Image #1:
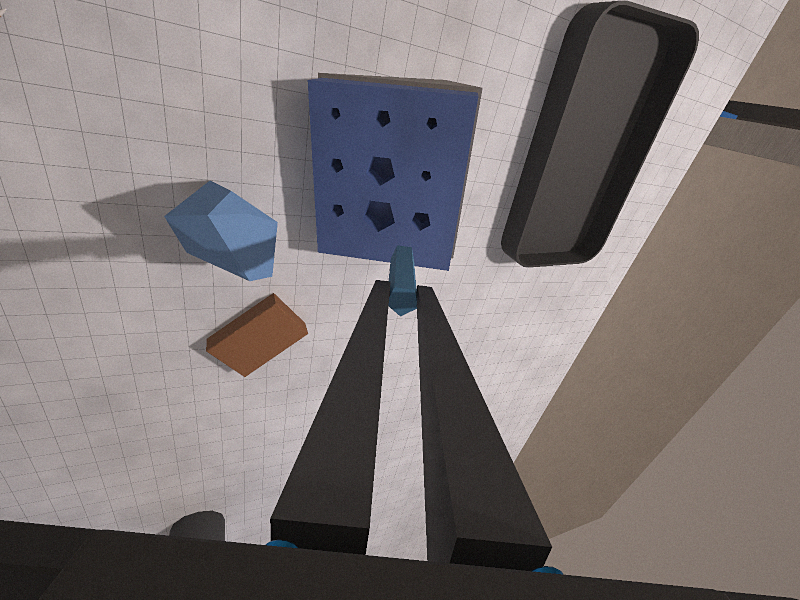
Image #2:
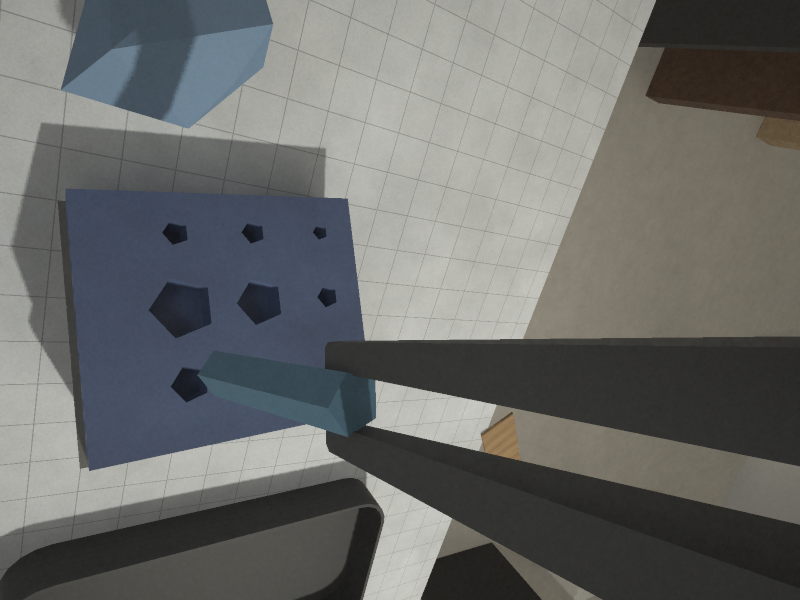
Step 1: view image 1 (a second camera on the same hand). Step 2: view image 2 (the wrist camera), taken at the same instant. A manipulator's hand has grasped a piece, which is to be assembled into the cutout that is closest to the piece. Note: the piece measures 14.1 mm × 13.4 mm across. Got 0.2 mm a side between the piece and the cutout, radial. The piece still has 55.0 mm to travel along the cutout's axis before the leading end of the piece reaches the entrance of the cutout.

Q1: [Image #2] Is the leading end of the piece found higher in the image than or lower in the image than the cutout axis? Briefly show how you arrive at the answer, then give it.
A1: Tip at (220, 372), cutout at (190, 383)
Gap along the axis ≈ 55.0 mm
Pushed straight in, it lands at (187, 372)
Its miss has a component of 11.5 px up in the image
Scale that way ≈ 2.51 px/mm
Offset = 11.5 / 2.51 = 4.6 mm
So: Higher
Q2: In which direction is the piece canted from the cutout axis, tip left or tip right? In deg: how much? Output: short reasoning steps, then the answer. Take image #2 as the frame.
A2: Tip at (220, 372)
50 mm back along its center line: (311, 393)
If it were straight, that would be at (273, 372)
The difference has a component of 40.8 px right
At about 3.98 px/mm, that's 40.8 / 3.98 = 10.3 mm
Its tail end leans asin(10.3 / 50) = 12° that way, so its tip points left
So: 12 deg left
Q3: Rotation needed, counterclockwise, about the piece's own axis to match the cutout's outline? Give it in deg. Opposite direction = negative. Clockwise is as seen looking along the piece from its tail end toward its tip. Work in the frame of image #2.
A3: +3
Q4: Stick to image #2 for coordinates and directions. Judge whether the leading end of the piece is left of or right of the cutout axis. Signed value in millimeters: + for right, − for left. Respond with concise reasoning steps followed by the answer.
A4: Tip at (220, 372), cutout at (190, 383)
Gap along the axis ≈ 55.0 mm
Pushed straight in, it lands at (187, 372)
Its miss has a component of 4.0 px left
Scale that way ≈ 2.62 px/mm
Offset = 4.0 / 2.62 = 1.5 mm
So: -1.5
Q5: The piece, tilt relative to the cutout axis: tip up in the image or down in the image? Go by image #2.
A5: Up
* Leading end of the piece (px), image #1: (403, 255)
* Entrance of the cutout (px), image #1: (421, 221)
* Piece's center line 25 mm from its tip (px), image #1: (402, 269)
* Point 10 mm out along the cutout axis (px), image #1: (419, 226)
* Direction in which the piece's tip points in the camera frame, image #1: [0.01, -0.39, 0.92]
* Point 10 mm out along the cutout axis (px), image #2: (195, 384)
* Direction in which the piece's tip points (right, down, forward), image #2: [-0.69, 0.00, 0.73]
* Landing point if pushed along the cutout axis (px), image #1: (414, 221)
